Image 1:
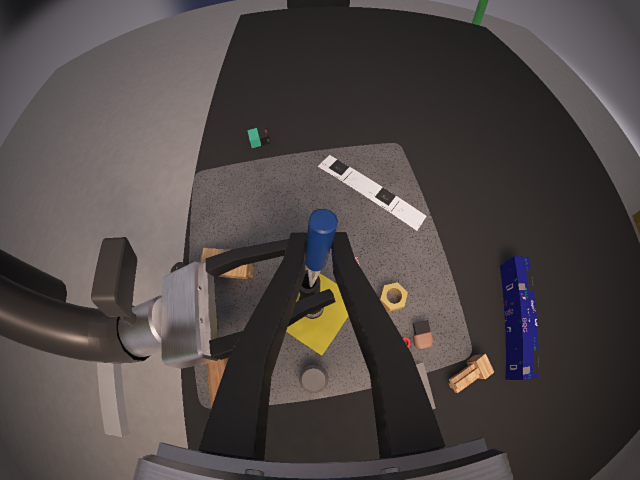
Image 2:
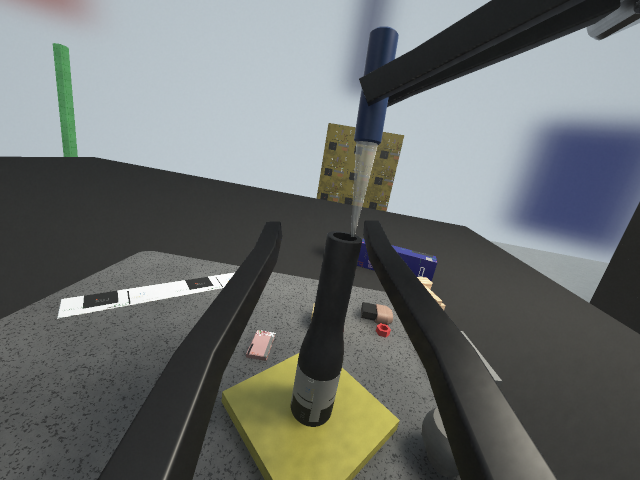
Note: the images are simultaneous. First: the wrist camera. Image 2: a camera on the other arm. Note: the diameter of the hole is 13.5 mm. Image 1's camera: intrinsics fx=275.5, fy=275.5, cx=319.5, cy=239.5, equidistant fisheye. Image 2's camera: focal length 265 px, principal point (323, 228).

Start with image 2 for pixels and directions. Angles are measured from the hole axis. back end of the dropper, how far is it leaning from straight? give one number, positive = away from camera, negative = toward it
+5°
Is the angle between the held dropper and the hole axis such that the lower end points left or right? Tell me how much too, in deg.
right, 3 degrees
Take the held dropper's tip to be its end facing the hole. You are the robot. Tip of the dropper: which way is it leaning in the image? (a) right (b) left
a
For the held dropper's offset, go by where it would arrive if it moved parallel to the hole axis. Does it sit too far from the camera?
Yes.
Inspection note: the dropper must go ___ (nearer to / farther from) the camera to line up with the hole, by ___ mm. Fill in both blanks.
Nearer to, 2 mm
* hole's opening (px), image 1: (308, 281)
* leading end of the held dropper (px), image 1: (311, 285)
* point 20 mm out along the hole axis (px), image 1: (307, 273)
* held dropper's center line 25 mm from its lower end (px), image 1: (313, 275)
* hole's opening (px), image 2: (344, 236)
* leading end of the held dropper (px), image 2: (352, 236)
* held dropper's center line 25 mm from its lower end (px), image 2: (359, 191)
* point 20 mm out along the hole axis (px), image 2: (351, 201)
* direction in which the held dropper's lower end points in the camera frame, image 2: [-0.13, 0.98, 0.17]
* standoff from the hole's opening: 0 mm
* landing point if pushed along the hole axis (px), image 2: (352, 237)
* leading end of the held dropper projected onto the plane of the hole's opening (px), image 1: (311, 285)
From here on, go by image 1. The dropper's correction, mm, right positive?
-2 mm
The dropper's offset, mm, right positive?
2 mm
